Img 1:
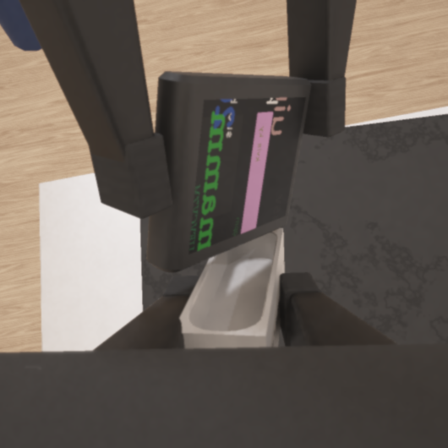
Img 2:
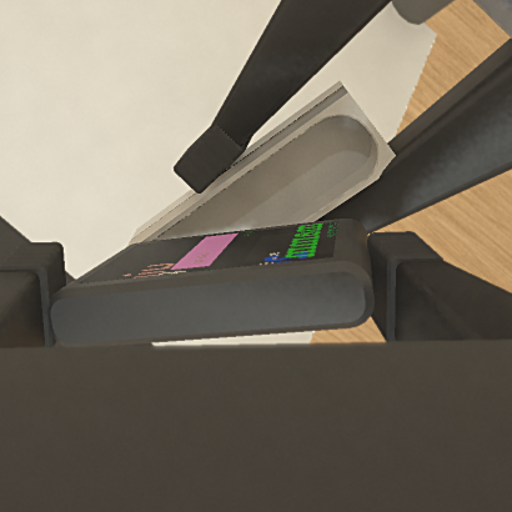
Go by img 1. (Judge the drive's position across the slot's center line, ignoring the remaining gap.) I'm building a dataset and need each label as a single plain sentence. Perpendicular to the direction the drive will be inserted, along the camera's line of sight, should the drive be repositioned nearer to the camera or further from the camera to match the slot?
It should be repositioned nearer to the camera.
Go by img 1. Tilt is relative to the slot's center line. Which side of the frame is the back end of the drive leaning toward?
Right
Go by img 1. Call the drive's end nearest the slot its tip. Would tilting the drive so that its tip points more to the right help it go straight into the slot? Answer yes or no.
yes
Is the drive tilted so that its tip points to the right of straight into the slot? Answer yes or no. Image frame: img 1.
no
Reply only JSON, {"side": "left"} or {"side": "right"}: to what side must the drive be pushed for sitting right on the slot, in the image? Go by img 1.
{"side": "right"}
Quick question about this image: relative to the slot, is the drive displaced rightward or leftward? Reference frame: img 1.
It's displaced leftward.
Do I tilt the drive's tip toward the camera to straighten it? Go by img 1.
Yes.
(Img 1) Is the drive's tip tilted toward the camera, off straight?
No.
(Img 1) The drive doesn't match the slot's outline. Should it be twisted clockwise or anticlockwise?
anticlockwise
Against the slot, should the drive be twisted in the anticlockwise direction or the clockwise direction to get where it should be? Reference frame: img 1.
anticlockwise
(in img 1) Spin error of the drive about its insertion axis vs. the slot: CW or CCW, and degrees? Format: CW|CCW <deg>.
CW 27
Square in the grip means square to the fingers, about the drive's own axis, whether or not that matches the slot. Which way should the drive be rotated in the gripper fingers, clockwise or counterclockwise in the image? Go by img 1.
Clockwise
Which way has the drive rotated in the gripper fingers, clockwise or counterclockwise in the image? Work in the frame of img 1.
Counterclockwise
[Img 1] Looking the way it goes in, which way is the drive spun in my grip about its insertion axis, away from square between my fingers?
Counterclockwise
